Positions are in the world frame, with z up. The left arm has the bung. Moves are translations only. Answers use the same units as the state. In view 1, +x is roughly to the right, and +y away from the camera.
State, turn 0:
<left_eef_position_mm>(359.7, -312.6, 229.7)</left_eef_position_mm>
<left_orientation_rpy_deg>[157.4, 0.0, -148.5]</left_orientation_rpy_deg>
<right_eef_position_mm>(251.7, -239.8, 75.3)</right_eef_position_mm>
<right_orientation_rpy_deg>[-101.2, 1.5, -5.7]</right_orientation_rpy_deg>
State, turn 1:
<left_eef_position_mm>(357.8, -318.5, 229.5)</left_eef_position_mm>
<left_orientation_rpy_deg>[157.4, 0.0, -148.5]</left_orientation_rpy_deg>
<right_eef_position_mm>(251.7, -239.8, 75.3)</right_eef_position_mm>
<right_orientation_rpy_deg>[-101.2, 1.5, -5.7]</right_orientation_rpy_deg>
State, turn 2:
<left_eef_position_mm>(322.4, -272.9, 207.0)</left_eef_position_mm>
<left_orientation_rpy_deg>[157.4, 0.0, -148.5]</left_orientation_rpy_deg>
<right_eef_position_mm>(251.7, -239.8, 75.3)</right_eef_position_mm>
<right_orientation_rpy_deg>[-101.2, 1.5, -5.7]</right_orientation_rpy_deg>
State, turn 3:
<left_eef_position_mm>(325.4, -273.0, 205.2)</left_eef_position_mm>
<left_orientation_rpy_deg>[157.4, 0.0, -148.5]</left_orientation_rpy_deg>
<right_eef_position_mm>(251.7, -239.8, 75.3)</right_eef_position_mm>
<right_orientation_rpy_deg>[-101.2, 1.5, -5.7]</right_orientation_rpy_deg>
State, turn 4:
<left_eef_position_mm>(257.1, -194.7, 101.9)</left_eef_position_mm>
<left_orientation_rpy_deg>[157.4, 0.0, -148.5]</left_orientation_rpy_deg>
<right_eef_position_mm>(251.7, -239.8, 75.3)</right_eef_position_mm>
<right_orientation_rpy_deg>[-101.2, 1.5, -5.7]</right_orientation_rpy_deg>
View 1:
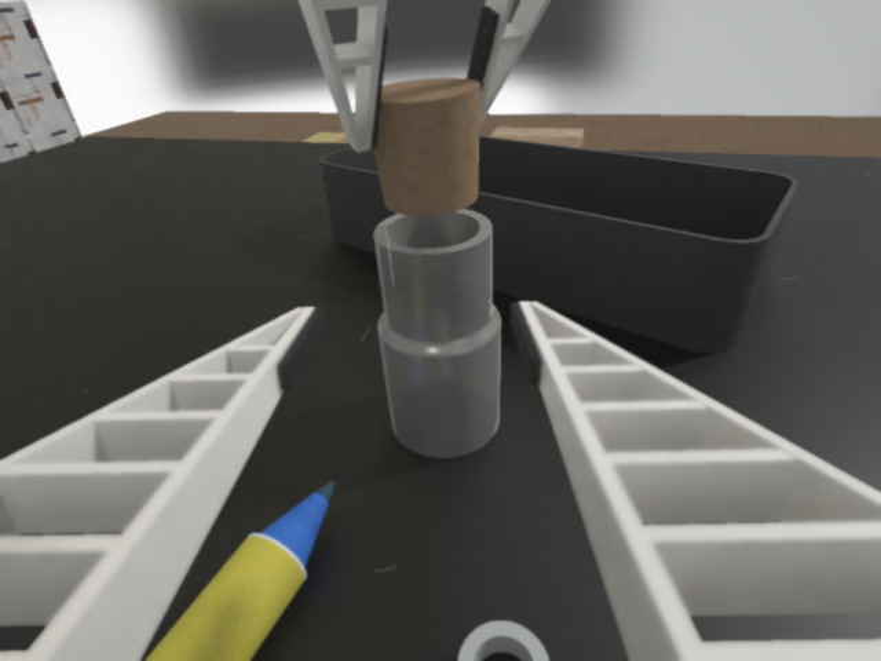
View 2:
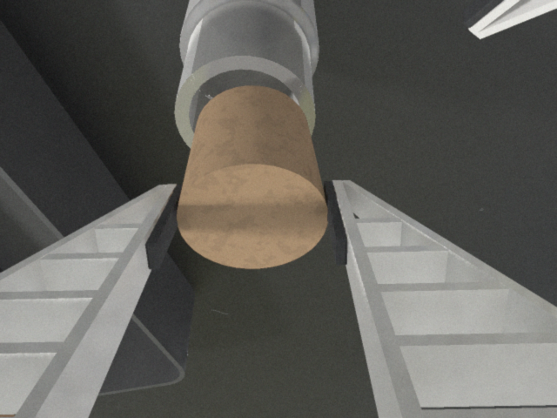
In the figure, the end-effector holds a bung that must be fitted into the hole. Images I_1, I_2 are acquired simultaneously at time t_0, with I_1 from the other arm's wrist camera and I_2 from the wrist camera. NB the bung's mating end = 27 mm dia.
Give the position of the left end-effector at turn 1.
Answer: (357.8, -318.5, 229.5)

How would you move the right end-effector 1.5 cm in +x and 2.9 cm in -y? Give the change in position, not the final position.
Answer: (15.0, -29.0, 0.0)
